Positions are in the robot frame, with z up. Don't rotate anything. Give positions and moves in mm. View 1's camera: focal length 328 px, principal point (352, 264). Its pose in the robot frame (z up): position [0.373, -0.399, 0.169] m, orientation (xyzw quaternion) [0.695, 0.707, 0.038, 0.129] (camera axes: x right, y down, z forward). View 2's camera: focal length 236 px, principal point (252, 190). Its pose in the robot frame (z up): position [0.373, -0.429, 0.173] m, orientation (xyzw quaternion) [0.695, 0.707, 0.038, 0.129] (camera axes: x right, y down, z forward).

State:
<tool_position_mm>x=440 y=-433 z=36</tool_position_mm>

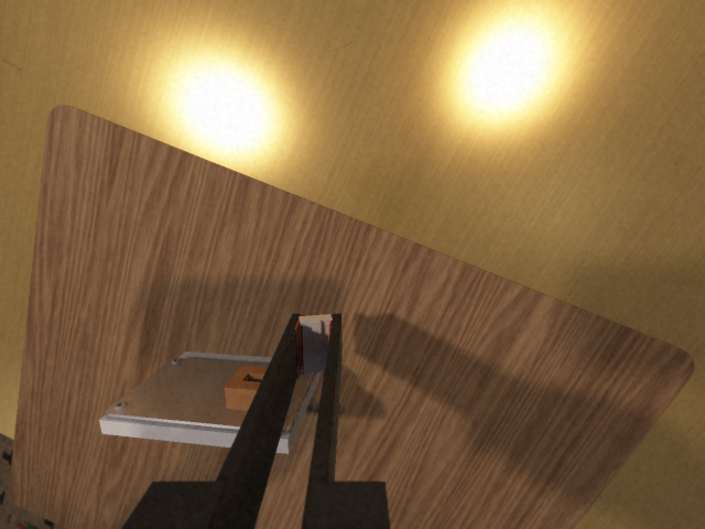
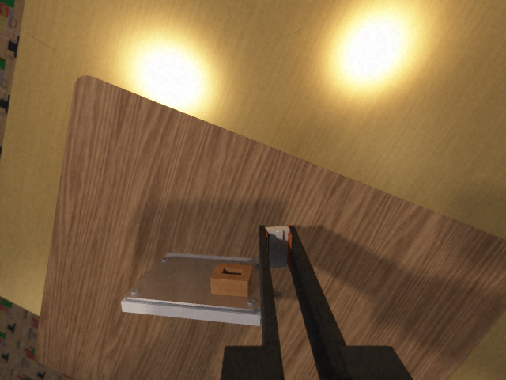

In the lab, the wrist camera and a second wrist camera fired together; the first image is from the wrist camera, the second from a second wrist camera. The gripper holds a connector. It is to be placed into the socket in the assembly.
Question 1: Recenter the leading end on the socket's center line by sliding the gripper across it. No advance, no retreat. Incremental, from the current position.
x=0 y=-28 z=-1
